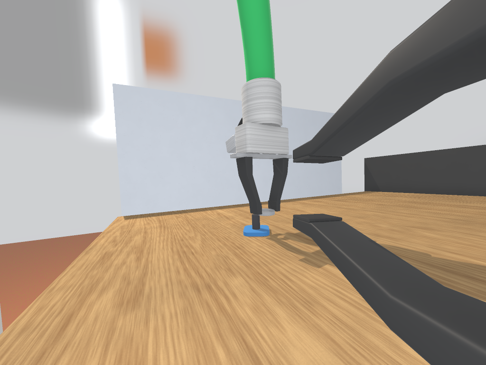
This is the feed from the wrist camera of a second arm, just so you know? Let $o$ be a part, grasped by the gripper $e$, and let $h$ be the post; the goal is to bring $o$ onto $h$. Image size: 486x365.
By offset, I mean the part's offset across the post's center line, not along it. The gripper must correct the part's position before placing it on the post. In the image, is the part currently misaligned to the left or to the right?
To the right
